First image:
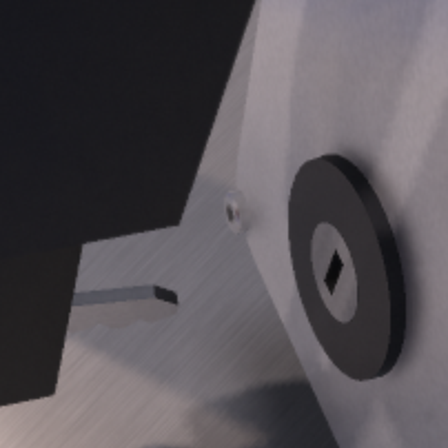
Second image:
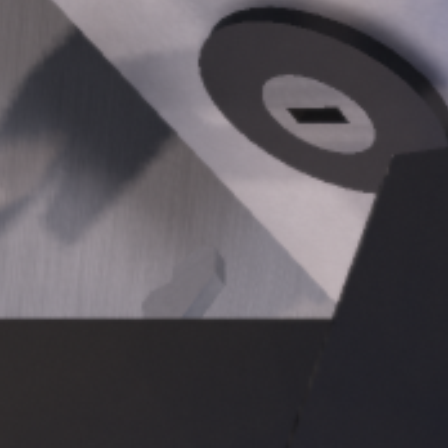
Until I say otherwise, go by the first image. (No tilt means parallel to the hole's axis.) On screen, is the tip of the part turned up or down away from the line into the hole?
down

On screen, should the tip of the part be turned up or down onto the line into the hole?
up

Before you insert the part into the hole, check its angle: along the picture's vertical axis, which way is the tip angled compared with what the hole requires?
Down

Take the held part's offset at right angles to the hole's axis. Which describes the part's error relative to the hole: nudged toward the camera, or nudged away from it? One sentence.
It's nudged away from the camera.

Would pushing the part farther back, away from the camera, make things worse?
Yes

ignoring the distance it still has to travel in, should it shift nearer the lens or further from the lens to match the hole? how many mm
nearer the lens, 1.3 mm

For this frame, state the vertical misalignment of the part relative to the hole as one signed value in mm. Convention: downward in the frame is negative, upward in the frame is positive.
+2.1 mm

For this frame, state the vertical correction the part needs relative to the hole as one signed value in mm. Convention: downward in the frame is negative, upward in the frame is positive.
-2.1 mm

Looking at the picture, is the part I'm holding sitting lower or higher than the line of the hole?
higher
